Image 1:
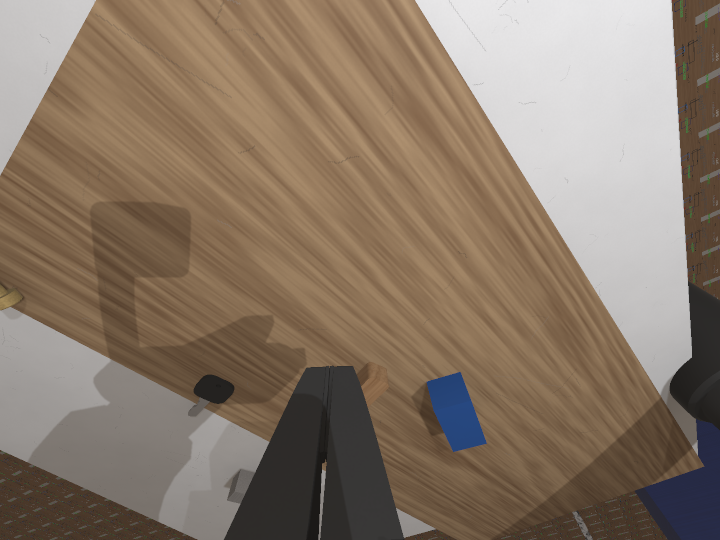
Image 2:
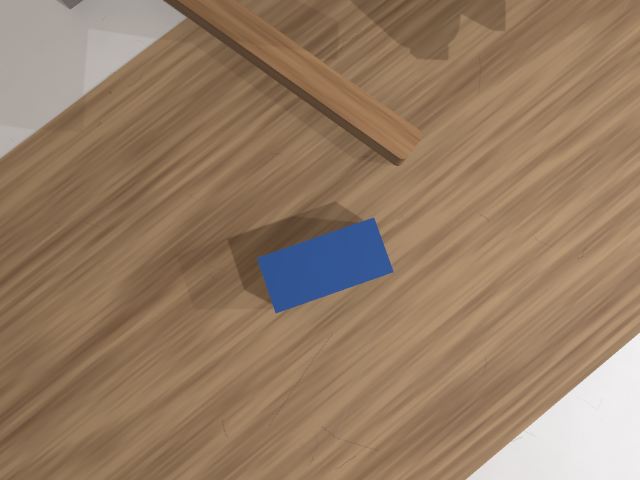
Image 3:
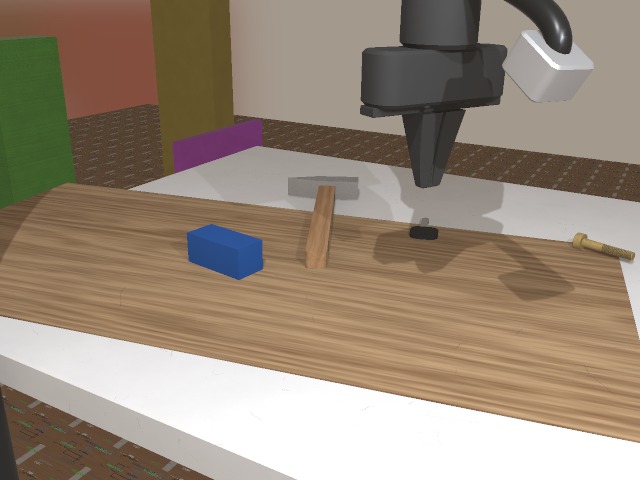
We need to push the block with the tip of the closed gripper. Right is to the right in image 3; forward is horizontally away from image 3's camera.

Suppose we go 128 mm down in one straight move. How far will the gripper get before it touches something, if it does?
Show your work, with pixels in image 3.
Path of the gripper's tip: (427, 186) to (415, 345)
Height above the table: 100 mm to -28 mm
After 100 mm, a finger hits the table at (414, 311).
Answer: About 100 mm
